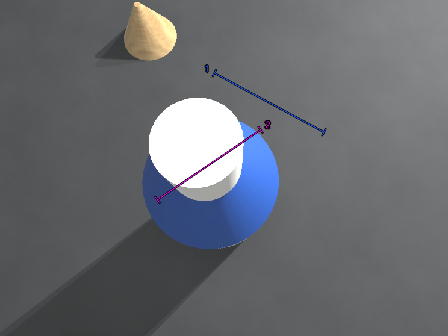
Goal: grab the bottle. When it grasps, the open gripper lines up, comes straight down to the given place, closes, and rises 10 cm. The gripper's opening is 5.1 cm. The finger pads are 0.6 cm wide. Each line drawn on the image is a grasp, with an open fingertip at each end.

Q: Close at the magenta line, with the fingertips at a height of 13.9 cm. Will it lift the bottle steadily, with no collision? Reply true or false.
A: true
